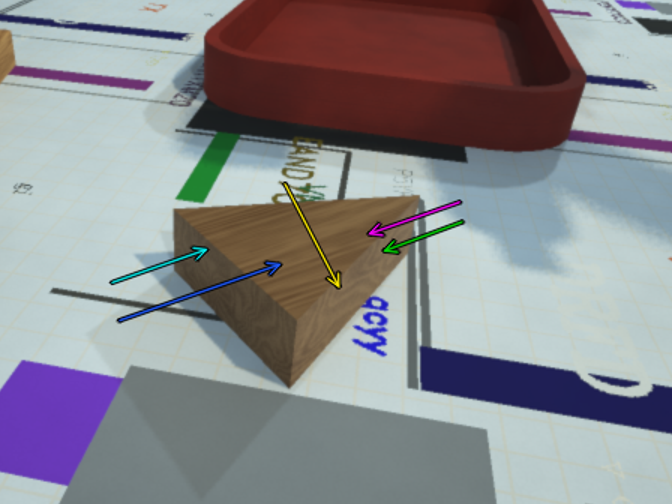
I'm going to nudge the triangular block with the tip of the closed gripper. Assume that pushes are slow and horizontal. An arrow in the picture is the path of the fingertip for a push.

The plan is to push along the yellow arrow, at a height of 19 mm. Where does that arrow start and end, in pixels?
From [284, 183] to [338, 286]

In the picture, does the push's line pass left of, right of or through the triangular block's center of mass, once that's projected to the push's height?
Right of it

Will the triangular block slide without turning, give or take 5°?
No
